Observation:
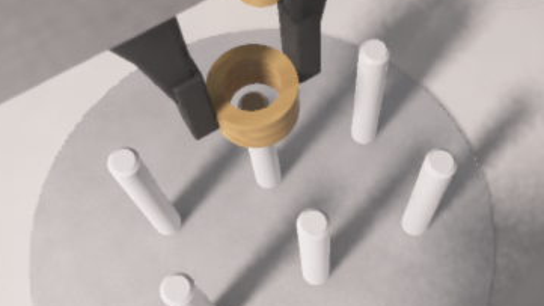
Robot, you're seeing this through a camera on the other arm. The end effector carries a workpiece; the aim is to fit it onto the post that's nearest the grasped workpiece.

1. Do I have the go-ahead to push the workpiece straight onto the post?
Yes. It's lined up and straight, so guide it straight on.
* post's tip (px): (253, 103)
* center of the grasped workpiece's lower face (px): (256, 108)
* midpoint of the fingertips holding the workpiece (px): (252, 93)
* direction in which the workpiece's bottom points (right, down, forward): [-0.01, 0.36, 0.93]
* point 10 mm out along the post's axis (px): (249, 86)
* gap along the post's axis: 0.2 mm
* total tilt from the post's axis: 0°
